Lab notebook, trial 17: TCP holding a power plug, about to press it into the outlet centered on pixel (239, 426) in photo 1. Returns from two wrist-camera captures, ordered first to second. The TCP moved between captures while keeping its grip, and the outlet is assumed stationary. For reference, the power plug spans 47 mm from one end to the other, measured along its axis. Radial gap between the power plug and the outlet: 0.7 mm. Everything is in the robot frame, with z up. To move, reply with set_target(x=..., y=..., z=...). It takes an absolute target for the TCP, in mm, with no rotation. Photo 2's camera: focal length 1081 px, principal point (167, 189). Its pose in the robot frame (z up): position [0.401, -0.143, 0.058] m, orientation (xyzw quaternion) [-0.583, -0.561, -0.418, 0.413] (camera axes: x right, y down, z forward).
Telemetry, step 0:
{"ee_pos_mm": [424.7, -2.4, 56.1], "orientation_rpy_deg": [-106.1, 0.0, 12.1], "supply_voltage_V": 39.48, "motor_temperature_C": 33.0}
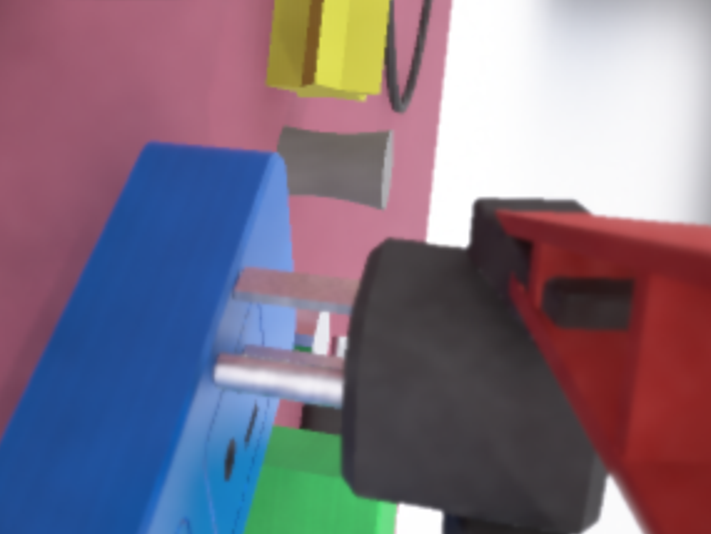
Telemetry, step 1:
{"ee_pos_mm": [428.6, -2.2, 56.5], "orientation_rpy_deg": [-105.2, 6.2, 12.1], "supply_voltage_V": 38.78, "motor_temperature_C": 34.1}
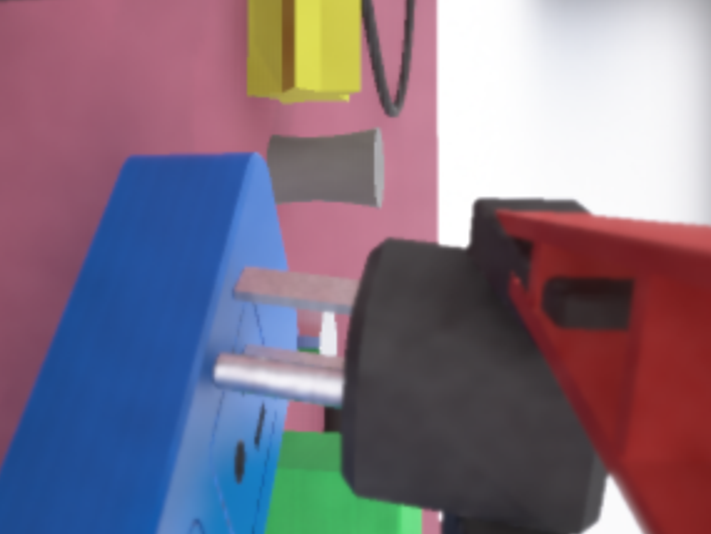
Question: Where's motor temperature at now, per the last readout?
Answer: 34.1 C
